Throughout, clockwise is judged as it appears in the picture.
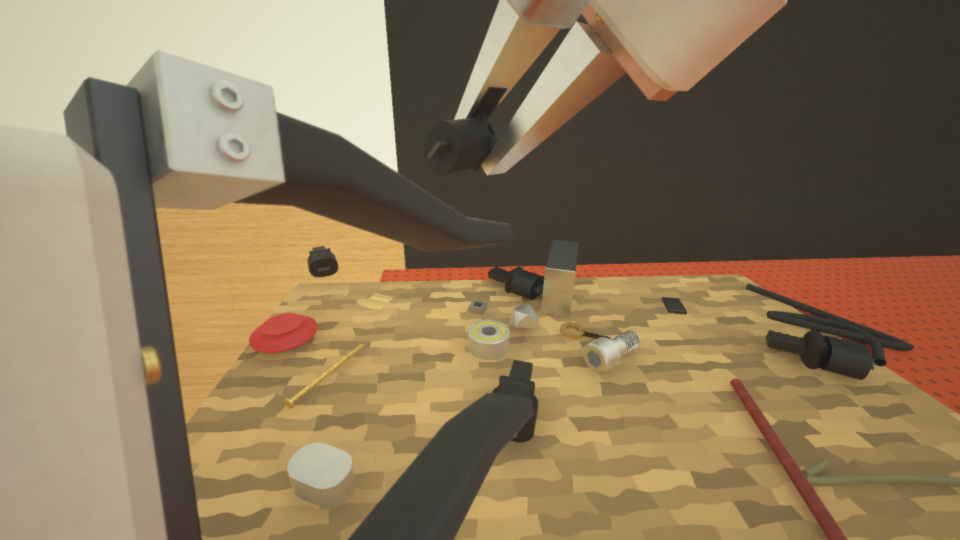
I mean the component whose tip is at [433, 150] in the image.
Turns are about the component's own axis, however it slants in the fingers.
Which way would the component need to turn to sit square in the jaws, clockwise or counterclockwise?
counterclockwise

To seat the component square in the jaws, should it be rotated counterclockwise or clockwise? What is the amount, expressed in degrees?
counterclockwise, 7°

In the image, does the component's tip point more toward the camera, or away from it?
toward
